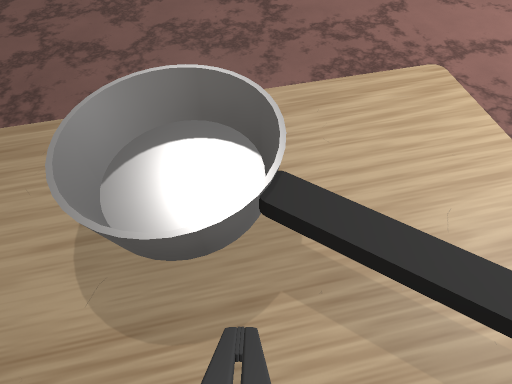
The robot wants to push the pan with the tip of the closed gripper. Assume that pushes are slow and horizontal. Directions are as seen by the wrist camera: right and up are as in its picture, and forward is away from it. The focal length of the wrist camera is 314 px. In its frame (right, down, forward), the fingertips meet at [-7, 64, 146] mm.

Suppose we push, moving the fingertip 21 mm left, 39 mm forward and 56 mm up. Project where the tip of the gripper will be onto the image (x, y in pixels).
[208, 206]

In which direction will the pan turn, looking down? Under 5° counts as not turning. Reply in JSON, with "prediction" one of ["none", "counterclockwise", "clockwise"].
{"prediction": "none"}
